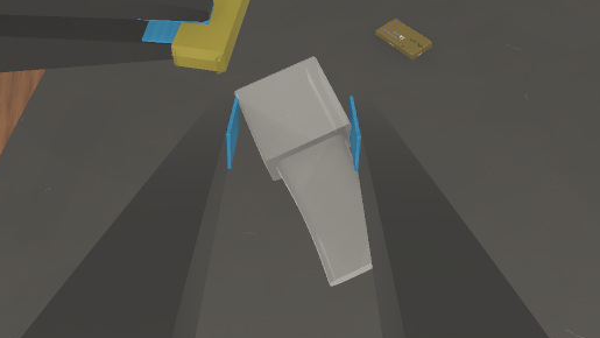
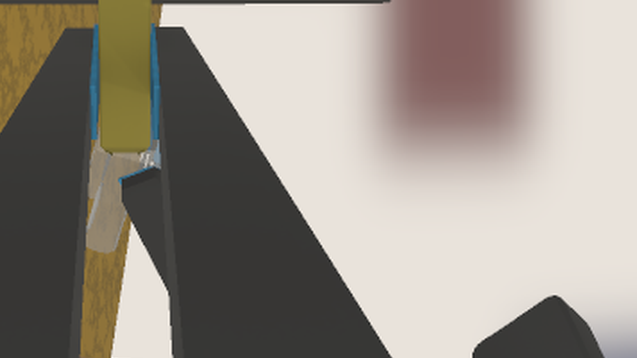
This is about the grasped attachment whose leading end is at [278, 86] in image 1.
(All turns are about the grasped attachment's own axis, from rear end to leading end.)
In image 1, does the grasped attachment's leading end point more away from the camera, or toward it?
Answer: Away

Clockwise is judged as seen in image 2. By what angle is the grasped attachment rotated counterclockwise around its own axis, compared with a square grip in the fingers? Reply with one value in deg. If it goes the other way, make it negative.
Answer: -9
